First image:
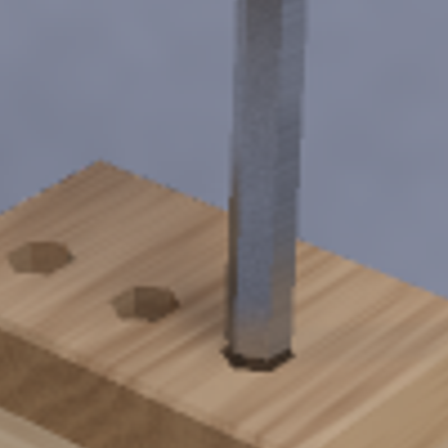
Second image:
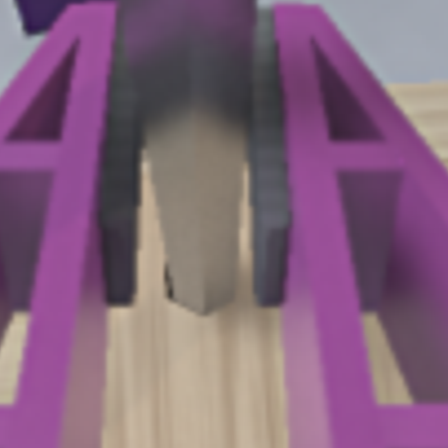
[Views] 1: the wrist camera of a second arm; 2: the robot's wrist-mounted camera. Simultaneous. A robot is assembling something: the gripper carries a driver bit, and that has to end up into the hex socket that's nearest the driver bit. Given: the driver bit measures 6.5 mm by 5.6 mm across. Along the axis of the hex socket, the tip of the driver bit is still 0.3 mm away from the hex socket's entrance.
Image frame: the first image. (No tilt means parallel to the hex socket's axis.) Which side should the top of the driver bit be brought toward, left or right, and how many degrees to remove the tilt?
Left, 3.1°
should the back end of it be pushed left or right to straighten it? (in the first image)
left
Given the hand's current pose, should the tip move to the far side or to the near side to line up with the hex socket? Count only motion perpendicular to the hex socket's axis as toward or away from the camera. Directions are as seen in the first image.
Near side
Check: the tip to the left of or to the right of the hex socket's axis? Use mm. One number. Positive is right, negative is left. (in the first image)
0
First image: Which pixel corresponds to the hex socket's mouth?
[257, 353]
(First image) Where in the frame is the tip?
[258, 345]
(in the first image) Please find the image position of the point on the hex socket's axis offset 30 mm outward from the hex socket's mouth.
[251, 67]
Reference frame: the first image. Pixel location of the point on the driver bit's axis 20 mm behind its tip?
[265, 155]
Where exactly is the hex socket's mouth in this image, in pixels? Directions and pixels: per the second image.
[198, 277]
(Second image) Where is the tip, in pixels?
[204, 283]
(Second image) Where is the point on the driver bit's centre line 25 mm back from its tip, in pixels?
[200, 209]
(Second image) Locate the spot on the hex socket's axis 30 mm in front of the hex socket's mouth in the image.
[199, 157]
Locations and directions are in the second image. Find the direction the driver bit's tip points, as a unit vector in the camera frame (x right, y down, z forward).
[0.02, 0.35, 0.94]
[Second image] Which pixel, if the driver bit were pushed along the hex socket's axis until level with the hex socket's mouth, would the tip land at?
[204, 284]
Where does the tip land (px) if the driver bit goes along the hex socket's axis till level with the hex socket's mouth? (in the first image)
[258, 348]
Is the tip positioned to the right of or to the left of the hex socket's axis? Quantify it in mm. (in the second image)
Right, 1 mm
